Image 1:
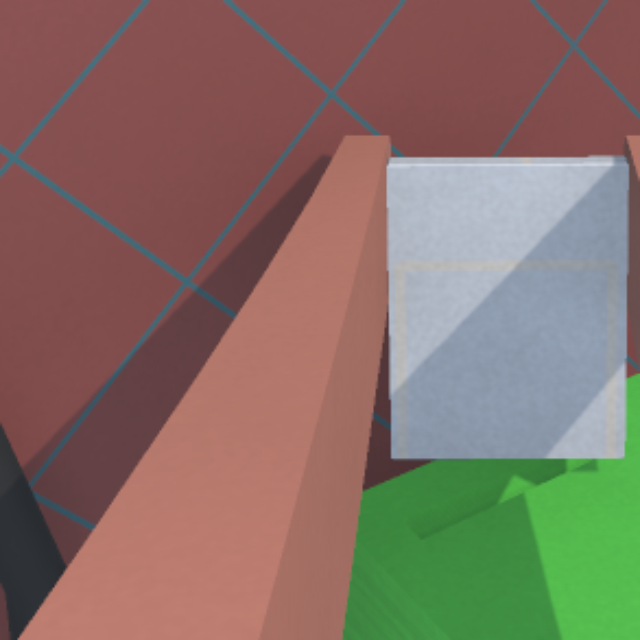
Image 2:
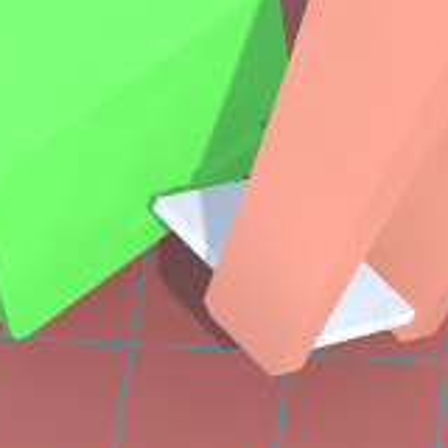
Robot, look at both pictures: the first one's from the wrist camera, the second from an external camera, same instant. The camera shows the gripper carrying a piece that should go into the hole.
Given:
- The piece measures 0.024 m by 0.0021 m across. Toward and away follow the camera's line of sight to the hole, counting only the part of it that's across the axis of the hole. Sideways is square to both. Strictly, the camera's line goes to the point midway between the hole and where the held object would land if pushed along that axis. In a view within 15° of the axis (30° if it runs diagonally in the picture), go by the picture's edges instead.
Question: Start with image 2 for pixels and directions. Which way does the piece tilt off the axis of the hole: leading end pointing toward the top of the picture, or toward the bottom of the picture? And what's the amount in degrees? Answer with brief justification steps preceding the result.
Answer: Leading end at (213, 190)
30 mm back along its center line: (348, 323)
If it were straight, that would be at (348, 323)
The difference has a component of 0.0 px toward the bottom of the picture
At about 7.19 px/mm, that's 0.0 / 7.19 = 0.0 mm
Its back end leans asin(0.0 / 30) = 0° that way
Final answer: 0°
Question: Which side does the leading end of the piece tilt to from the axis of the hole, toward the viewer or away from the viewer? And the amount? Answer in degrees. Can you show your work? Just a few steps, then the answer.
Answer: If it were straight, the piece would be seen about 62° from end-on
It's seen about 62° from end-on
Its back end leans 62 - 62 = 0°
Final answer: 0°
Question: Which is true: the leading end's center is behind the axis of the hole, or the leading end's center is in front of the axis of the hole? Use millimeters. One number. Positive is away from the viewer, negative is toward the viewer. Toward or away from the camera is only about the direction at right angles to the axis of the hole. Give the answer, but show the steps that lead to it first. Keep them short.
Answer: Image 2: leading end at (213, 190), hole at (198, 176)
Image 1: leading end at (508, 454), hole at (515, 482)
Let g be the gap along the axis, d the offset away from image 2's camera, and s the offset downward in image 2
s ≈ -0.1 mm
In image 2 it looks 2.9 mm out along the axis: 0.88 g + 0.48 d = 2.9
In image 1 it looks -0.8 mm across the axis (right is positive): -0.82 d + 0.57 s = -0.8
Solving: g = 2.8 mm, d = 0.9 mm
Final answer: +0.9
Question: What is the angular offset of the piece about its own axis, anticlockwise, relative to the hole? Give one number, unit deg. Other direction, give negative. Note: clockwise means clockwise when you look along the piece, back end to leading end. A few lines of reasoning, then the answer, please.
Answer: Across its leading end, its midline runs from (210, 195) to (216, 184)
Matched to the hole, that would run from (214, 194) to (212, 186)
So it's rolled about 36° clockwise
Final answer: -36
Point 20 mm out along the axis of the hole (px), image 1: (515, 301)
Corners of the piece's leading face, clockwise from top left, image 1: (392, 448), (623, 447), (625, 459), (391, 460)
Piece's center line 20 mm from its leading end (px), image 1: (507, 273)
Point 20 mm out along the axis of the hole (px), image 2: (287, 264)
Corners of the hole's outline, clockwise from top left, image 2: (126, 220), (266, 118), (268, 132), (129, 234)
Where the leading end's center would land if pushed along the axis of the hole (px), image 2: (201, 177)
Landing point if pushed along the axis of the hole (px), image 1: (508, 479)
